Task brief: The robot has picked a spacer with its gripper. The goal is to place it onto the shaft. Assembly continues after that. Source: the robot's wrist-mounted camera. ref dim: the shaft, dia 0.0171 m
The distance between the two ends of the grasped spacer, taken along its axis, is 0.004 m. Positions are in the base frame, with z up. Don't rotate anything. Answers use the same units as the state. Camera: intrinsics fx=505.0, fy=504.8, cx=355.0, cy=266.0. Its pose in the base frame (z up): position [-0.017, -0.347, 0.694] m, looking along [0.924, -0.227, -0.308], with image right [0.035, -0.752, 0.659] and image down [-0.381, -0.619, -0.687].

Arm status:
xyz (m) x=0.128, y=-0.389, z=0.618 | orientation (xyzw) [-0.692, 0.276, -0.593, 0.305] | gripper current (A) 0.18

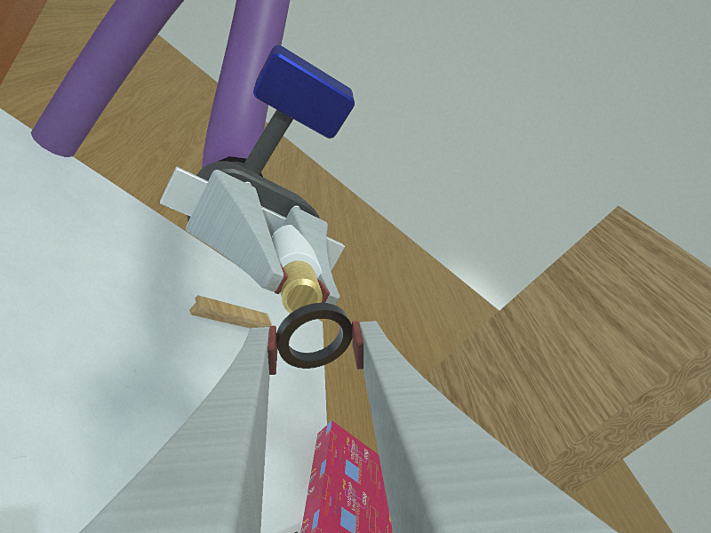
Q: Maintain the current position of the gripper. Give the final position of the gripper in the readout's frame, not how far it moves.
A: x=0.128, y=-0.389, z=0.618
